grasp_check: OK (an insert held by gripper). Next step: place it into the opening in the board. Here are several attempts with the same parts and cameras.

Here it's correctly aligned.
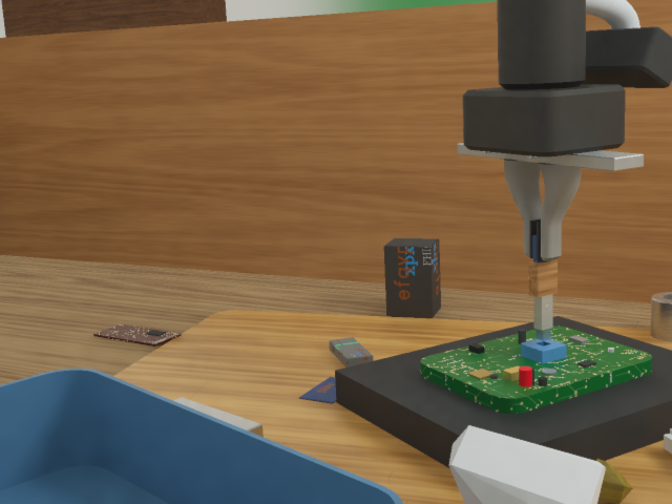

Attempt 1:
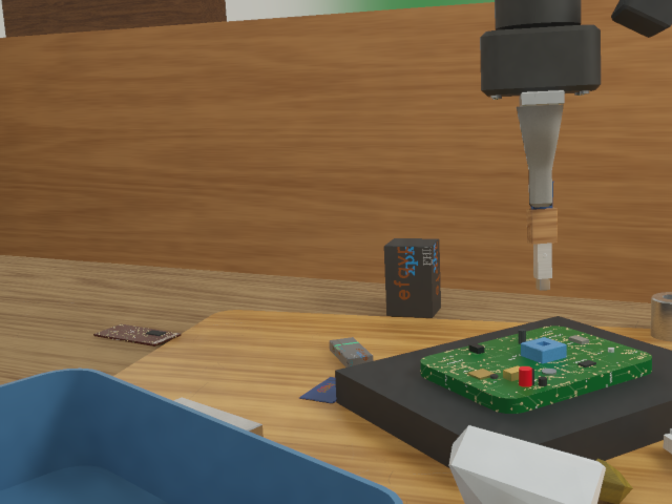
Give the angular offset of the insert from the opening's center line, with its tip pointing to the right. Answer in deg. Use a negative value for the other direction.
1

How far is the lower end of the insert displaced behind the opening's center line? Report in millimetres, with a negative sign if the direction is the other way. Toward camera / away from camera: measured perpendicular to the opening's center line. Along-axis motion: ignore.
0.1

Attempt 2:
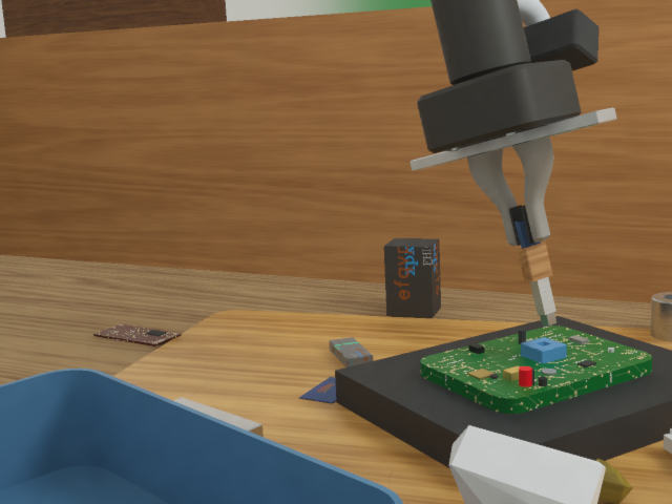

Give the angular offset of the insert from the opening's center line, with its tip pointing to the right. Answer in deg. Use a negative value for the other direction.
13

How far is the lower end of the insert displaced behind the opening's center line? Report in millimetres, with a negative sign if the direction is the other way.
-3.3

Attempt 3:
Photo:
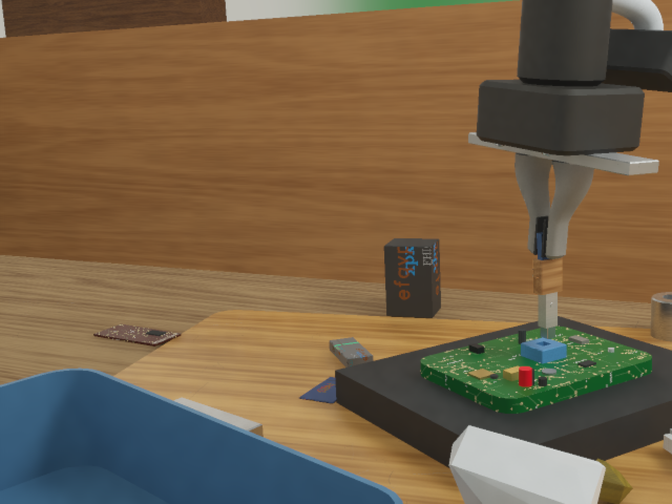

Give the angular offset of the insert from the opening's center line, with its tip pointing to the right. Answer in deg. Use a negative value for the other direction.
0

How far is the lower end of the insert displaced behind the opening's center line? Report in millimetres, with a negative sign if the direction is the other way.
-2.8

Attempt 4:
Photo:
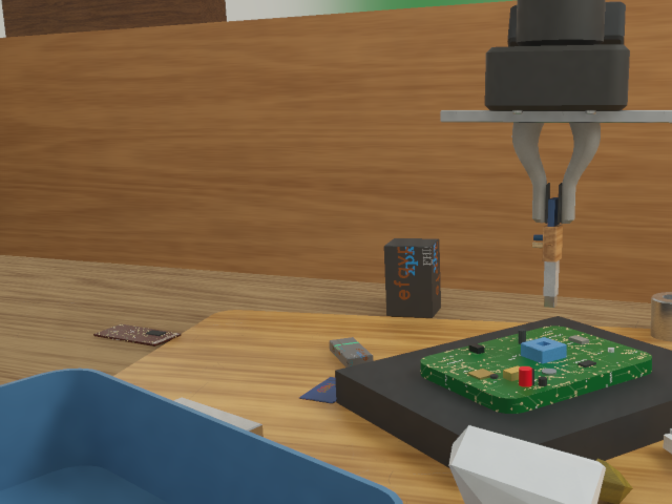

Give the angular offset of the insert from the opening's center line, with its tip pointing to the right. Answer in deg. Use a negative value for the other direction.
-2

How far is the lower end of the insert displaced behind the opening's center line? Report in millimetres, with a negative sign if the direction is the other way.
-3.5
